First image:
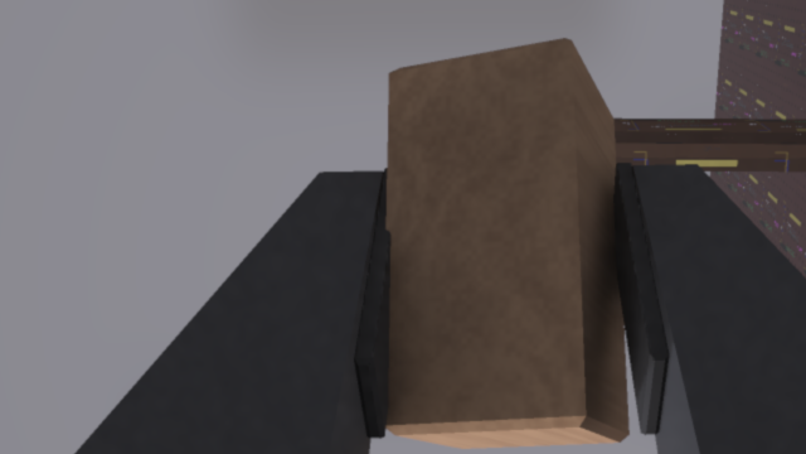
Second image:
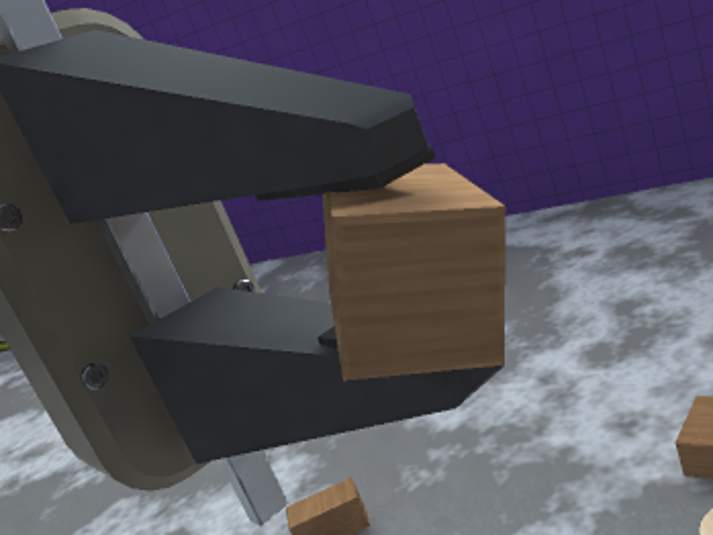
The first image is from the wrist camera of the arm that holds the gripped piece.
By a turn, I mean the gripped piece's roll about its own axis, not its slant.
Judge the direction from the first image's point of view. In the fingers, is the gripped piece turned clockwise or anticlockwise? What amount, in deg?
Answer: 18° anticlockwise
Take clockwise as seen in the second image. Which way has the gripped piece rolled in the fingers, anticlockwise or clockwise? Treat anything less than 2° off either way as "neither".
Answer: clockwise
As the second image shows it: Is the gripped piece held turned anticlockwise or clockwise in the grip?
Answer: clockwise
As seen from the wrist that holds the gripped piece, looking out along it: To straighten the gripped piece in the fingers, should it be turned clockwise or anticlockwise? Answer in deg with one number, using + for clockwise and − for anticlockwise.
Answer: 18
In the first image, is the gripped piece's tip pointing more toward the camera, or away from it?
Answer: away
